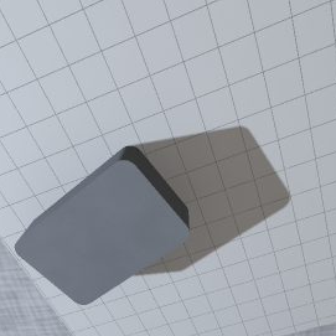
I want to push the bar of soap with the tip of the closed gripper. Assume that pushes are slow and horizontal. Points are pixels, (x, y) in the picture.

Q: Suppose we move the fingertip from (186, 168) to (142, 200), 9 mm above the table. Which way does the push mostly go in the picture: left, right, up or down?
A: left

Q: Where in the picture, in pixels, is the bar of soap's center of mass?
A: (105, 230)

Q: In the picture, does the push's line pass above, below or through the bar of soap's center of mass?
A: Through it

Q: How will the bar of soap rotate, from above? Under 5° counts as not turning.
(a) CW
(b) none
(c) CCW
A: b
